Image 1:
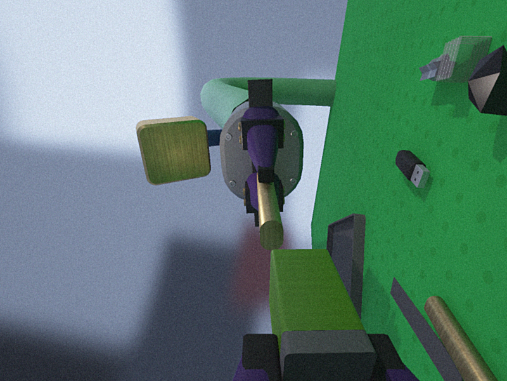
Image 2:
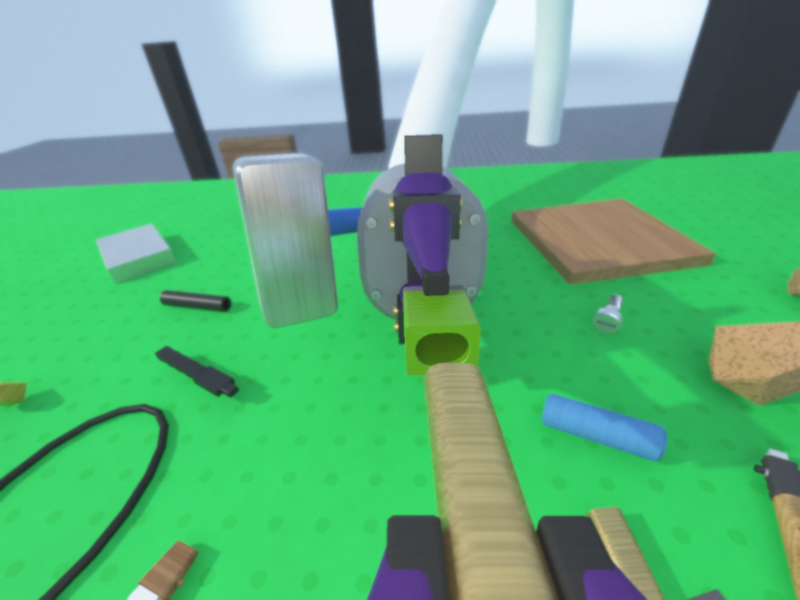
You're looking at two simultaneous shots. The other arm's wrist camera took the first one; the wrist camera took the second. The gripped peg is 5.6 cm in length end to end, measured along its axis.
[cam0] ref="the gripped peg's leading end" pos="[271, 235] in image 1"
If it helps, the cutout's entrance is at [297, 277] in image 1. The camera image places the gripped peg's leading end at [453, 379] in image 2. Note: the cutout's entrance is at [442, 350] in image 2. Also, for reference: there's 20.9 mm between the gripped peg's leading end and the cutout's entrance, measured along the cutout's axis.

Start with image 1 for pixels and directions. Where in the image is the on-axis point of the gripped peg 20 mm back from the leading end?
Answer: [268, 209]
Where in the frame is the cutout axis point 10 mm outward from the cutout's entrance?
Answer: [291, 255]
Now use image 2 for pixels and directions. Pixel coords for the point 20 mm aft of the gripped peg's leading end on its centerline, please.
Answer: [469, 450]
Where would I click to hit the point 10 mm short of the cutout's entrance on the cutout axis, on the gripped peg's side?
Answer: [447, 371]
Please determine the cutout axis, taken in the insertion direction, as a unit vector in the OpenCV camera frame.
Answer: [-0.01, -0.40, 0.91]
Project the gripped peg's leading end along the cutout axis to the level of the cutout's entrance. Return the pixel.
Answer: [442, 332]
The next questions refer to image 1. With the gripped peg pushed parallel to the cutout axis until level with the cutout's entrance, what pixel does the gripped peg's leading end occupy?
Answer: [277, 277]
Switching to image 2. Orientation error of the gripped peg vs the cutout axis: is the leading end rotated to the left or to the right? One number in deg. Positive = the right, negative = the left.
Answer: 1
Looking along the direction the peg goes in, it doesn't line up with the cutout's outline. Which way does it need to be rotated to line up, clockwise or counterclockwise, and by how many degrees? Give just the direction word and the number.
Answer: counterclockwise 3
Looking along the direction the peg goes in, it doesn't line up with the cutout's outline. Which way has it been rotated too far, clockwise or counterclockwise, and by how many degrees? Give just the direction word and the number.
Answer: clockwise 3
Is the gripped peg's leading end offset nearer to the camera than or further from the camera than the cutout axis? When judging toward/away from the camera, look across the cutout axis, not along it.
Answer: nearer
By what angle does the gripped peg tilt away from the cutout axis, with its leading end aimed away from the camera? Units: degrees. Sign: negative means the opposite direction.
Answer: -1
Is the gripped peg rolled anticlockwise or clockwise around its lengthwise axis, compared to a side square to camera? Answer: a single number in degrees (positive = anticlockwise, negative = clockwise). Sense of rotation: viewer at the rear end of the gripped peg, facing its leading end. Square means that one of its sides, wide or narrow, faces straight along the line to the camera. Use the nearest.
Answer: -14
